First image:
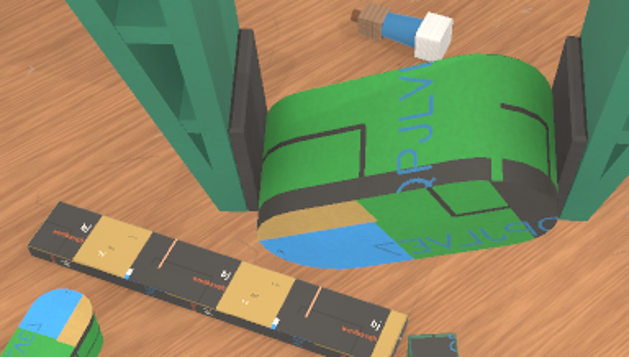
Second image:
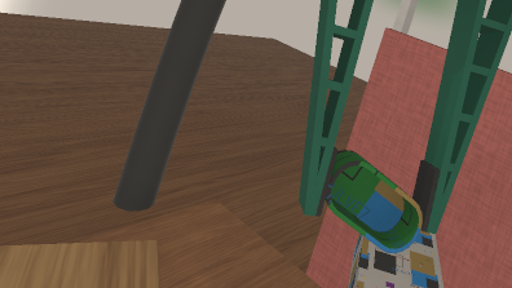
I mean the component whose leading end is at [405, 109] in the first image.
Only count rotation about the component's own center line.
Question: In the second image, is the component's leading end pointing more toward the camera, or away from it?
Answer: Toward
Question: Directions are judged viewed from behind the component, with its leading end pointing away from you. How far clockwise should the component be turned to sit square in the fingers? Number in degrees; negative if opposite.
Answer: 25
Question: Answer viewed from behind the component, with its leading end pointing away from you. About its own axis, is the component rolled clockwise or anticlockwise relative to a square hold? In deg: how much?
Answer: Anticlockwise, 25°
